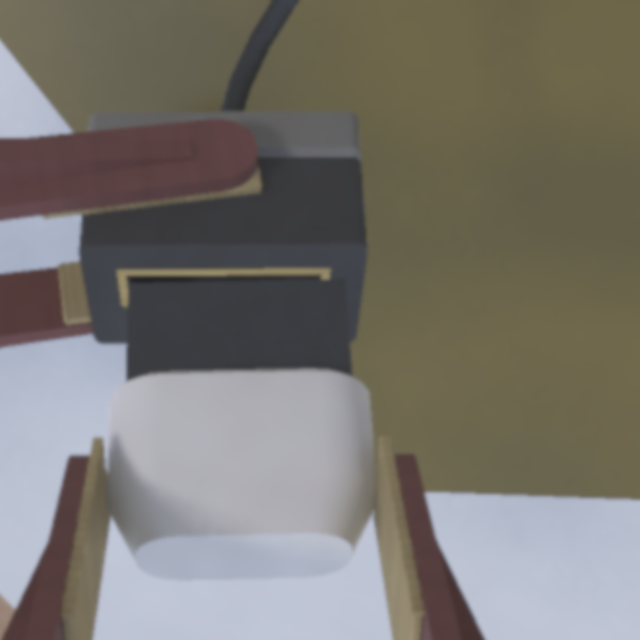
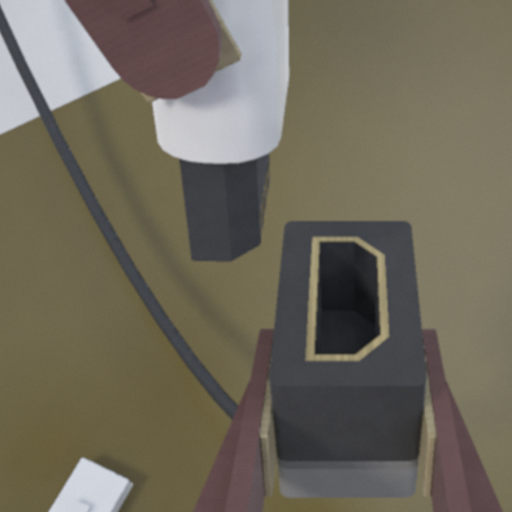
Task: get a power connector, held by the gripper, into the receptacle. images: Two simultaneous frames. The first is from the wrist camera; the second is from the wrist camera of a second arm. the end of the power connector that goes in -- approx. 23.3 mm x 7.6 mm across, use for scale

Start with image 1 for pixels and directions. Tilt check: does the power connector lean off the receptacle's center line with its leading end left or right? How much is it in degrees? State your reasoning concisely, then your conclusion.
Leading end at (236, 301)
30 mm back along its center line: (243, 545)
If it were straight, that would be at (237, 540)
The difference has a component of 6.4 px right
At about 10.15 px/mm, that's 6.4 / 10.15 = 0.6 mm
Its back end leans asin(0.6 / 30) = 1° that way, so its leading end points left
Answer: left, 1 deg

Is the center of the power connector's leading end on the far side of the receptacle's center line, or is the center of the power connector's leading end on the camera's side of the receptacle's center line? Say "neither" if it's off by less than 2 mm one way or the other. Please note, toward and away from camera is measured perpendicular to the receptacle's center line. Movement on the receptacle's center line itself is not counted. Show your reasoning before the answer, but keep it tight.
Image 1: leading end at (236, 301), receptacle at (224, 296)
Image 2: leading end at (235, 208), receptacle at (347, 293)
Let g be the gap along the axis, d the offset away from image 1's camera, and s the offset to the right in image 1
s ≈ 1.5 mm
In image 1 it looks 0.5 mm out along the axis: 0.77 g + 0.64 d = 0.5
In image 2 it looks -14.1 mm across the axis (right is positive): 1.0 d + 0.01 s = -14.1
Solving: g = 12.4 mm, d = -14.1 mm
Answer: camera's side

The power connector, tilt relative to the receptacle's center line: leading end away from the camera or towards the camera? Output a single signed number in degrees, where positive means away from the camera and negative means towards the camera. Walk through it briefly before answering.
If it were straight, the power connector would be seen about 50° from end-on
It's seen about 52° from end-on
Its back end leans 52 - 50 = 2° away from the camera, so its leading end points towards the camera
Answer: -2

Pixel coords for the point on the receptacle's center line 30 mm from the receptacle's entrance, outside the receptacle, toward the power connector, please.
(223, 502)

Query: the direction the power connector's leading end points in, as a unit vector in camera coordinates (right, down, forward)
[-0.02, -0.89, 0.45]

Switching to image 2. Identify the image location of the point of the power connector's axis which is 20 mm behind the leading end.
(224, 49)

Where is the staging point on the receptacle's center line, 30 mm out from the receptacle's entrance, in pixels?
(347, 79)

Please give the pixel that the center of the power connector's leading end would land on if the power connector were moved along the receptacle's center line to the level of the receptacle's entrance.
(244, 286)

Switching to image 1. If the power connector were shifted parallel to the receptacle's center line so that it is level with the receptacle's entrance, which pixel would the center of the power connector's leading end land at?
(236, 216)

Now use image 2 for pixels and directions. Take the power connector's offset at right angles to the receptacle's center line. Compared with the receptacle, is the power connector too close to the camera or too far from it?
Too far
